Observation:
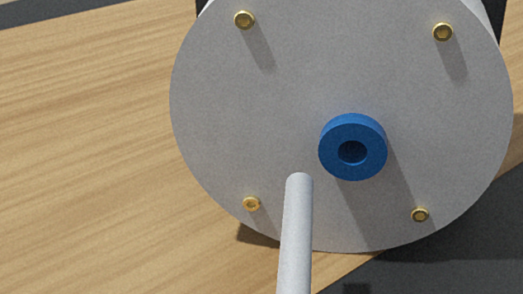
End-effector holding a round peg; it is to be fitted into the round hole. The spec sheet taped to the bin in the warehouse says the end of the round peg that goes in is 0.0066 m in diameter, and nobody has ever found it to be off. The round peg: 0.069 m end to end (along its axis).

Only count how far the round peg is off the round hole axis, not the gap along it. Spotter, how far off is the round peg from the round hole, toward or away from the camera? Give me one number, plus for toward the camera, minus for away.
-4.4 mm
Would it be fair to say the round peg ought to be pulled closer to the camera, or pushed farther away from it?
pulled
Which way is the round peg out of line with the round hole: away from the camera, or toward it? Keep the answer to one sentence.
It is out of line away from the camera.
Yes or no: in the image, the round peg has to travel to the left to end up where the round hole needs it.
No
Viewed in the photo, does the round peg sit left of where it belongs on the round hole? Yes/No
Yes
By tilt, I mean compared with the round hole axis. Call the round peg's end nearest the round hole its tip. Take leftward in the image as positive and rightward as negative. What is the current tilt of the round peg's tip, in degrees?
5°
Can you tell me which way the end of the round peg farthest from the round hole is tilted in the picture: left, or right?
Right
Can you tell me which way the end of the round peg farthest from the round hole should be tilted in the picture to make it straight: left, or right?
Left
